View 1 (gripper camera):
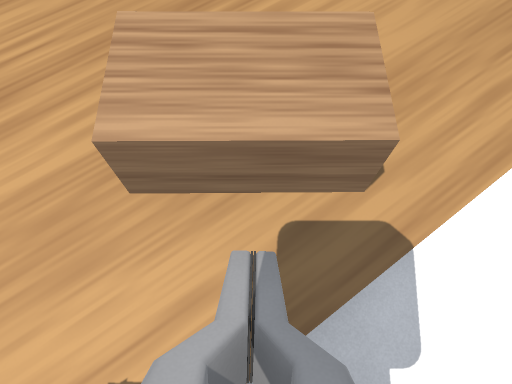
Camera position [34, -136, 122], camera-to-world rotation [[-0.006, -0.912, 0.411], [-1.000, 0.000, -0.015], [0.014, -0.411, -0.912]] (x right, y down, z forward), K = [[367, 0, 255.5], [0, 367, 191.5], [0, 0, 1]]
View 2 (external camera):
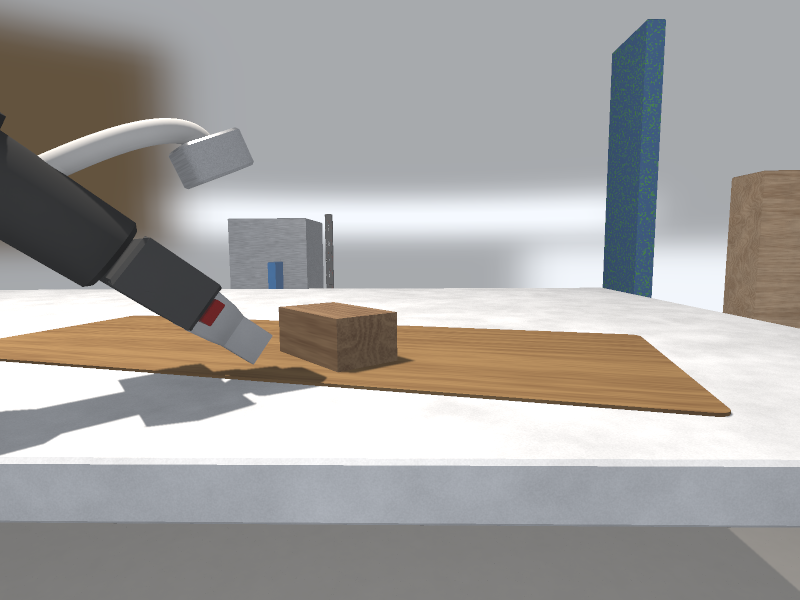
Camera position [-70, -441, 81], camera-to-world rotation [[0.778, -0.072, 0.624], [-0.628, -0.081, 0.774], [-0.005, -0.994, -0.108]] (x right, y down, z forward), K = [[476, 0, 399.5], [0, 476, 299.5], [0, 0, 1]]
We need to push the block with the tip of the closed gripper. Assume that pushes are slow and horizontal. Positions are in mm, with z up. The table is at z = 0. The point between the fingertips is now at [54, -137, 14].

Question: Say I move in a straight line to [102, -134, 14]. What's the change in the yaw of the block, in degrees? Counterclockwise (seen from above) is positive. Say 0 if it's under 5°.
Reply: 0

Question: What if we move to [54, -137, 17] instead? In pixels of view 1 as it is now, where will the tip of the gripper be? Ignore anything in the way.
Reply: [252, 281]

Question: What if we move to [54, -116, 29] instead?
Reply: [170, 271]
